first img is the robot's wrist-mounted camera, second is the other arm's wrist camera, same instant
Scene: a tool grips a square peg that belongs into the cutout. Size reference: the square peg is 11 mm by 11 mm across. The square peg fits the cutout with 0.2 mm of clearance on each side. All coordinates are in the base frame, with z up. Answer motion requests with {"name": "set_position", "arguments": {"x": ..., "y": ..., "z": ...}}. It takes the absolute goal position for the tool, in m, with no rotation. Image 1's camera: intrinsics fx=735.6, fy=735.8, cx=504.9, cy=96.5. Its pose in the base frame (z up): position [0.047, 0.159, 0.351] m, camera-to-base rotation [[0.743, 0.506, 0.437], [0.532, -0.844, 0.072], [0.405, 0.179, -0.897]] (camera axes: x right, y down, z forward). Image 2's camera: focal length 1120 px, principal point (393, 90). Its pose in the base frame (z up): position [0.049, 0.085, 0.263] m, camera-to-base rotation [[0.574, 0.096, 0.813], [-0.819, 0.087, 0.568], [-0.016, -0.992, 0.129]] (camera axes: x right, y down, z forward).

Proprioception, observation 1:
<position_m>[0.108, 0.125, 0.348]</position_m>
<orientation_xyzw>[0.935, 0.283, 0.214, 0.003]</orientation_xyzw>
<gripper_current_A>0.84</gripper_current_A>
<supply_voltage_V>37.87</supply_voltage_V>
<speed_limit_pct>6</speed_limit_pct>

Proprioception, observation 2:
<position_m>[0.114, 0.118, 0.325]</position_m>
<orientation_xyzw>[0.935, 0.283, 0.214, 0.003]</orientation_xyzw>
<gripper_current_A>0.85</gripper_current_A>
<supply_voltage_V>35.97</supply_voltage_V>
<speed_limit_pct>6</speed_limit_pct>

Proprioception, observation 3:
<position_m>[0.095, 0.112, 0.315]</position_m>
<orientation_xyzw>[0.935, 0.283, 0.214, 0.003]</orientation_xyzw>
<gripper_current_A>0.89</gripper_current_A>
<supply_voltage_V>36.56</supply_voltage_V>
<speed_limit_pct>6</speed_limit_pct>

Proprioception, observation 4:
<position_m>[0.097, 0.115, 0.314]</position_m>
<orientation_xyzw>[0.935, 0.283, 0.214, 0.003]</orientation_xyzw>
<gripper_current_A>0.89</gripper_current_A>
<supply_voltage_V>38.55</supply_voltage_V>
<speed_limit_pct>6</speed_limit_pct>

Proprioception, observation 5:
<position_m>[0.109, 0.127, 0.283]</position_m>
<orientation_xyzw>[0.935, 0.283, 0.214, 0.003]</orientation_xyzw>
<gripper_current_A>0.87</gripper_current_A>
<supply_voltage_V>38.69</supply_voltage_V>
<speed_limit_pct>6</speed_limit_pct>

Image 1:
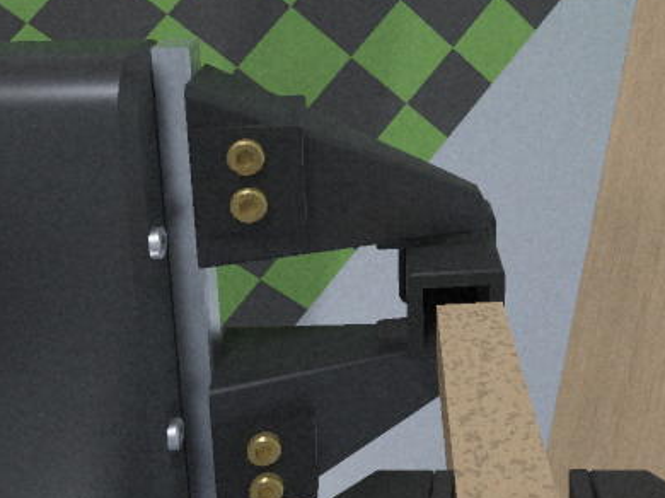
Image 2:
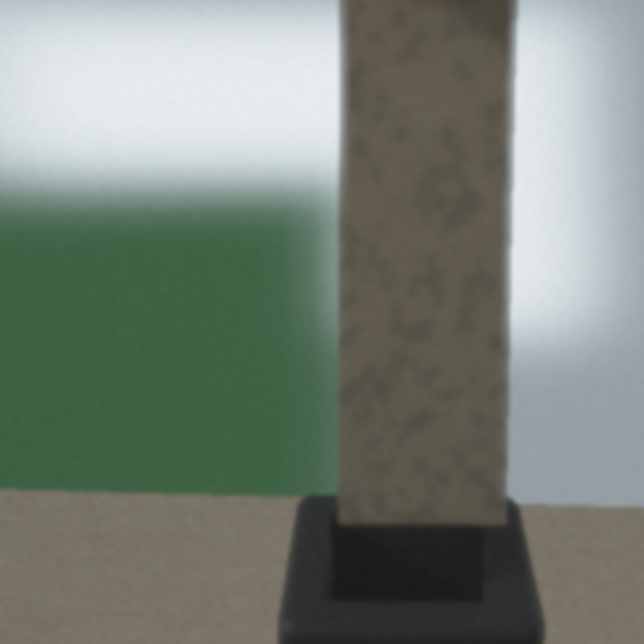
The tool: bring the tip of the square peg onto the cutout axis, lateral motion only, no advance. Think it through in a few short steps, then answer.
Now at [0.109, 0.127, 0.283]
Move by [-0.002, 0.000, 0.000]
x: 0.109 - 0.002 = 0.107
y: 0.127 + 0.000 = 0.127
z: 0.283 + 0.000 = 0.283
=> {"name": "set_position", "arguments": {"x": 0.107, "y": 0.127, "z": 0.283}}
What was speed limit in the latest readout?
6%
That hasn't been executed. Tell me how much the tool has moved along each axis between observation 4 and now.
[0.012, 0.012, -0.031]
